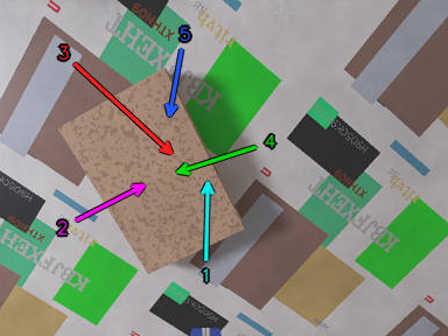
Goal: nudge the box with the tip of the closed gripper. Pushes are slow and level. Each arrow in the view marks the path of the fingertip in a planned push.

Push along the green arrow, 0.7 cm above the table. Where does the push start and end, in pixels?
From (255, 147) to (178, 171)

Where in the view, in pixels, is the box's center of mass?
(157, 177)

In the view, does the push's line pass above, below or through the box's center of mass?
Through it

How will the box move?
It slides along with almost no turn.
